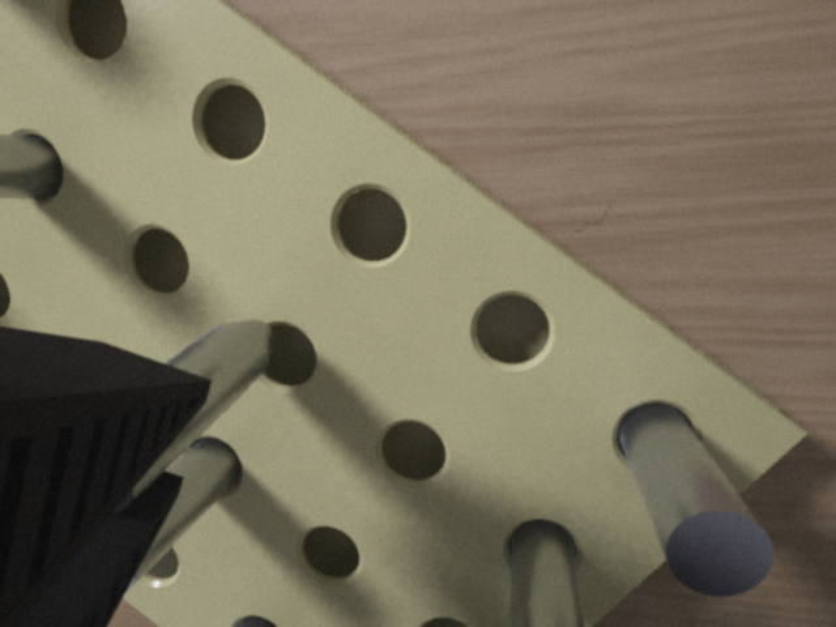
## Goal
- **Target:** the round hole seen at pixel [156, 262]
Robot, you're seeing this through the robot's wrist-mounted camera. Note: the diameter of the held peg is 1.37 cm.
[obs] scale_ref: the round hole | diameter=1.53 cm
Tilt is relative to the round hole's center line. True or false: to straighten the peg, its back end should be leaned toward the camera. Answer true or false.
true
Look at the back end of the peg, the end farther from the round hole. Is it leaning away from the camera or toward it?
Away
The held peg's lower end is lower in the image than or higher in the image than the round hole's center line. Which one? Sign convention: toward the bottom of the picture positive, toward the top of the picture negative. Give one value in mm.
23.0
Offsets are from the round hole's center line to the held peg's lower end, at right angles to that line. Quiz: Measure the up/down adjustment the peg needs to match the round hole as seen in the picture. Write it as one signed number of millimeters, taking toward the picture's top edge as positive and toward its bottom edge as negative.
+23.0 mm
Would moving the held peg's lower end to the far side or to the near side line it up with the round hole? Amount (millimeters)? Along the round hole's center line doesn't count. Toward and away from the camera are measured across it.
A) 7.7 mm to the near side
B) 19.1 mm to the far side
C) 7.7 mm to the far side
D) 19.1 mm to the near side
B
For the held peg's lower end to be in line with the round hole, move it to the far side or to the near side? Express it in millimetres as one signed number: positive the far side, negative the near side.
19.1
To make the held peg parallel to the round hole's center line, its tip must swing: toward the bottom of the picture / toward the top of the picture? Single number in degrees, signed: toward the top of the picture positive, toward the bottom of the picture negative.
-8
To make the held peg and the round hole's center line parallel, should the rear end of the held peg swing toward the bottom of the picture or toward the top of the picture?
up
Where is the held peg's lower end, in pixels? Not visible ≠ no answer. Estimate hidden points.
(257, 336)
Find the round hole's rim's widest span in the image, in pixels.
68 px
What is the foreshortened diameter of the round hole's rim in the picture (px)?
56 px
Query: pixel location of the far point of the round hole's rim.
(130, 271)
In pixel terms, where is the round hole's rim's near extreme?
(183, 252)
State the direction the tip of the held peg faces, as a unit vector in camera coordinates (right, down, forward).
[0.22, -0.37, 0.90]
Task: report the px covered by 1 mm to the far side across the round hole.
3.7
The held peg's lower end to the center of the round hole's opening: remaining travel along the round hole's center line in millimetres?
3.1 mm
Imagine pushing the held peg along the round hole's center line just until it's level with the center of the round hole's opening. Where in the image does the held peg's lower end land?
(263, 333)
